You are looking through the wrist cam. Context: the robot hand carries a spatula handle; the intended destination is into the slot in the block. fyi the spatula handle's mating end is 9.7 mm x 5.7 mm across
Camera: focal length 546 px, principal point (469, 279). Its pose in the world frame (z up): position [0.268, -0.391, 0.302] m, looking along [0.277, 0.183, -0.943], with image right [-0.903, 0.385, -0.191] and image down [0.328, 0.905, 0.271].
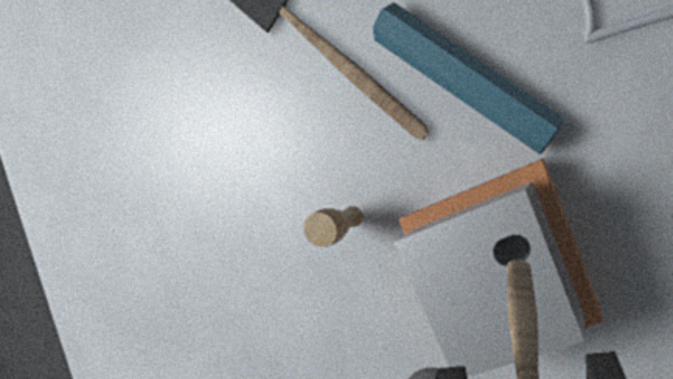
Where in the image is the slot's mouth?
(511, 250)
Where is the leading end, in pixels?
(518, 264)
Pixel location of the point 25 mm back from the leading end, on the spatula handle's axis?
(520, 286)
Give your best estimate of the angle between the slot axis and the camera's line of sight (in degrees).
14
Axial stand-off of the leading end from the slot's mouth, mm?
Hard to tell when looking along the axis: about 12 to 38 mm. A side view would settle it.
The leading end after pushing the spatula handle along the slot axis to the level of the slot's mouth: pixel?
(524, 251)
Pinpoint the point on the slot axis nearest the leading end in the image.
(505, 263)
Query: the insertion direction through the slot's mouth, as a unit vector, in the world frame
[0.00, 0.00, -1.00]
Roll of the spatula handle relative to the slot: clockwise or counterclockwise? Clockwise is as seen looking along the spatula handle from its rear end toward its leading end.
clockwise
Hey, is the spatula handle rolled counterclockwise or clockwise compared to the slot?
clockwise
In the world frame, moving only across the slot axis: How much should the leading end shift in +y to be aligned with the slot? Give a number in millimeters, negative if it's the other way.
-2.5
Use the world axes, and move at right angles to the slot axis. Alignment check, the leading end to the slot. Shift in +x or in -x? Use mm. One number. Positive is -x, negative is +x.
-5.1
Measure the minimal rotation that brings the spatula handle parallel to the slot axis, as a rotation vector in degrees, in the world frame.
[7, 5, 0]
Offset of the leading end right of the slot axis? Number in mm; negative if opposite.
5.6
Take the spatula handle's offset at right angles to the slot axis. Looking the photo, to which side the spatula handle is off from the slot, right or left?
Right
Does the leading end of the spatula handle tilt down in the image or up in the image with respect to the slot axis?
up
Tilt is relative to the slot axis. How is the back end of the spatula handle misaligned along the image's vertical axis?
Tilted down
